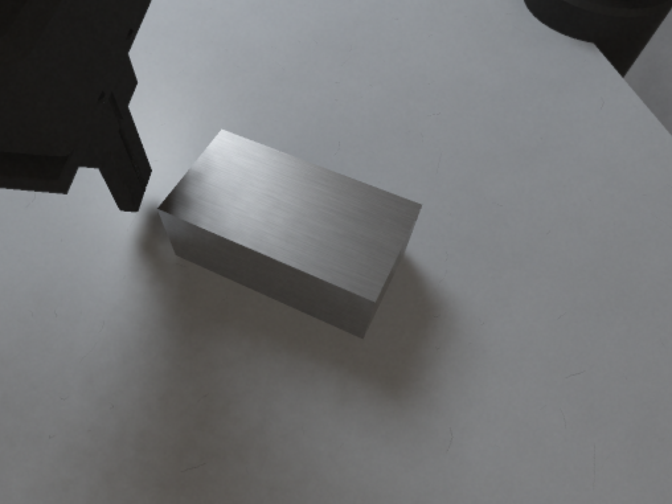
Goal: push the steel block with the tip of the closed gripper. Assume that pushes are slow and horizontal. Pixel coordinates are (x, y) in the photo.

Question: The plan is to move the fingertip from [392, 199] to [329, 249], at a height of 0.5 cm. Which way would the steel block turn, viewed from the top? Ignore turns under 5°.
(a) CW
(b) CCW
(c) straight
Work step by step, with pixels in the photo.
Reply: In the photo, it goes mostly left.
The center of mass is at [290, 231]. Projected to the push's height, it's at [290, 247].
The push's line passes below the center of mass.
Pushing left, below the center of mass, turns it clockwise.
Answer: a
